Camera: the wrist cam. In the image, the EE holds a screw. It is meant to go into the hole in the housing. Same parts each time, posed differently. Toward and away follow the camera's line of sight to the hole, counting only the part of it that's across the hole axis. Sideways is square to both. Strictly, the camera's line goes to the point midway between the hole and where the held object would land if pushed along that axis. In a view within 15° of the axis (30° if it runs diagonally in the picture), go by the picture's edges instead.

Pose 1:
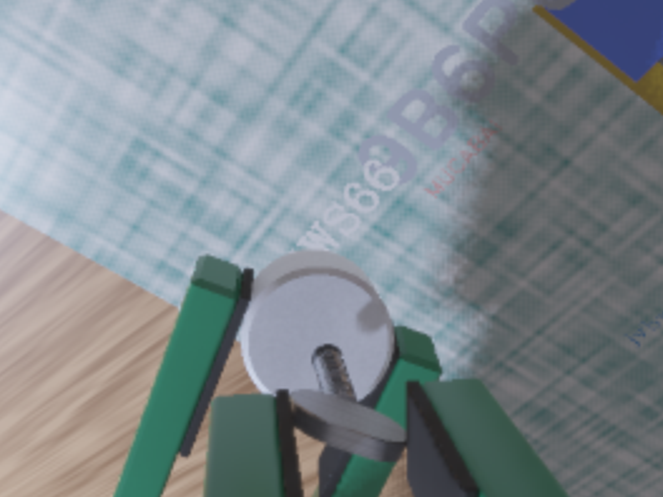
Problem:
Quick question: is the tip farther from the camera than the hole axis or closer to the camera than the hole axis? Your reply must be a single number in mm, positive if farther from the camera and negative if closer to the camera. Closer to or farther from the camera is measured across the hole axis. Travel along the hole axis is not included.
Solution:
0.1
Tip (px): (329, 364)
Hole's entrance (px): (327, 359)
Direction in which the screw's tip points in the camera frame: [-0.05, -0.31, 0.95]
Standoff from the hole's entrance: 2.9 mm

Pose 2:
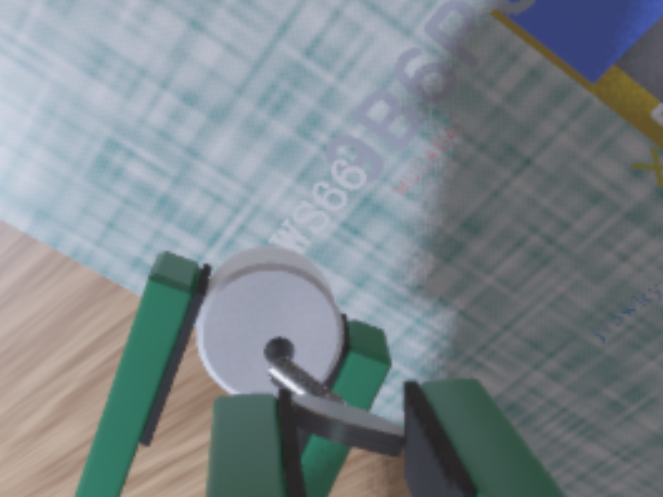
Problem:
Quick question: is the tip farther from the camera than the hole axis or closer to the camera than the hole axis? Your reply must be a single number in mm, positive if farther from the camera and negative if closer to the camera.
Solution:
0.2
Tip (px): (281, 371)
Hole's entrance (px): (279, 351)
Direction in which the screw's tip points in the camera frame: [-0.35, -0.26, 0.90]
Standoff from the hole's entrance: 12.8 mm

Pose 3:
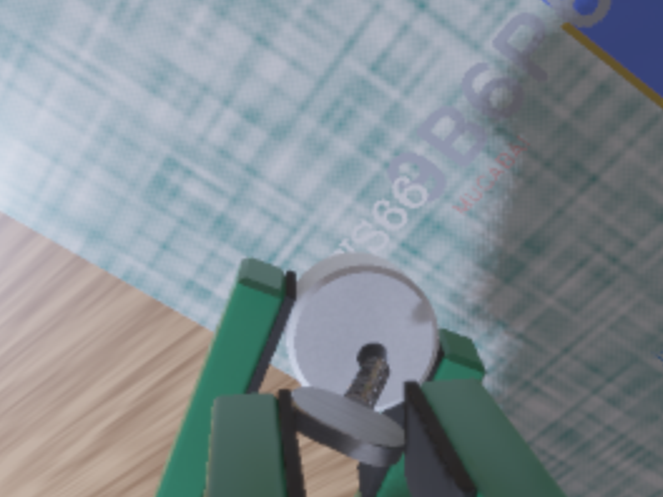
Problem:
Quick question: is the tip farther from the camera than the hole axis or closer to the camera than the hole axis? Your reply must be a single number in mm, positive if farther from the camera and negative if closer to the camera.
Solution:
1.3
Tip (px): (375, 370)
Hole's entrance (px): (373, 357)
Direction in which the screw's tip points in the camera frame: [0.23, -0.27, 0.93]
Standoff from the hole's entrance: 4.2 mm

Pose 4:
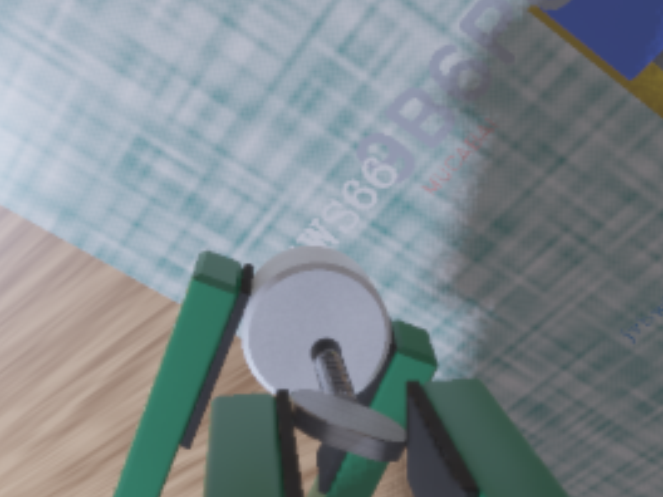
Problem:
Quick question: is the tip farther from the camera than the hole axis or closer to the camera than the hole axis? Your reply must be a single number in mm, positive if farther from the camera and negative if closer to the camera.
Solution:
0.0
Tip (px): (329, 364)
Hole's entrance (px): (325, 353)
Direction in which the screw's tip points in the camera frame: [-0.05, -0.31, 0.95]
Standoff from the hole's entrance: 7.4 mm

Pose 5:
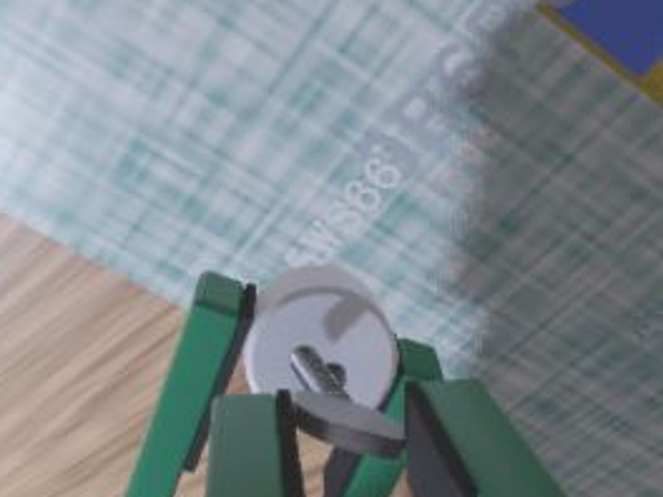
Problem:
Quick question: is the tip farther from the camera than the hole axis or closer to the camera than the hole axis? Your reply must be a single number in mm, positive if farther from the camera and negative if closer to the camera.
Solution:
-6.0
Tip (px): (303, 358)
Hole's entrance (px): (331, 377)
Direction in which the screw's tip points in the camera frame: [-0.22, -0.34, 0.92]
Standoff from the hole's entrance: 2.0 mm

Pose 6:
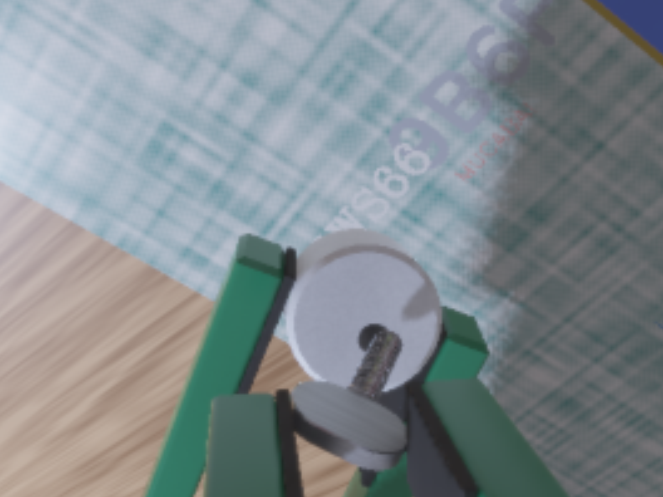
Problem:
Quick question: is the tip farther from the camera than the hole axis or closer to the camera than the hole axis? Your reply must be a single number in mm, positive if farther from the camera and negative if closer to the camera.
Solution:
1.0
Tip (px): (387, 343)
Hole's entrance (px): (374, 339)
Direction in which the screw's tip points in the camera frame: [0.29, -0.43, 0.86]
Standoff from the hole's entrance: 2.9 mm

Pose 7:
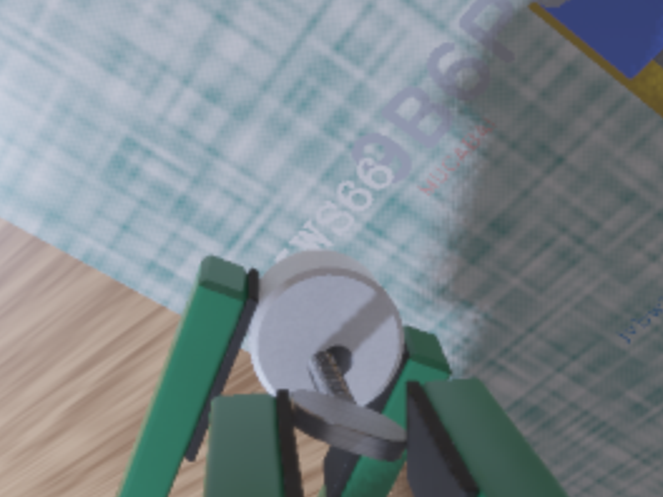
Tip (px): (321, 365)
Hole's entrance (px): (337, 360)
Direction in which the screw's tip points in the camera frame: [-0.10, -0.30, 0.95]
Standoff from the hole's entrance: 0.4 mm

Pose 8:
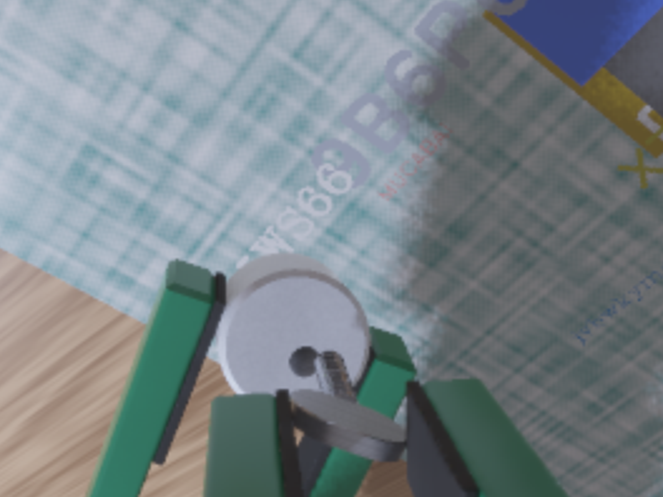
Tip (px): (329, 364)
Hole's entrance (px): (305, 361)
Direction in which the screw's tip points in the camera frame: [-0.05, -0.31, 0.95]
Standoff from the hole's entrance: 3.1 mm
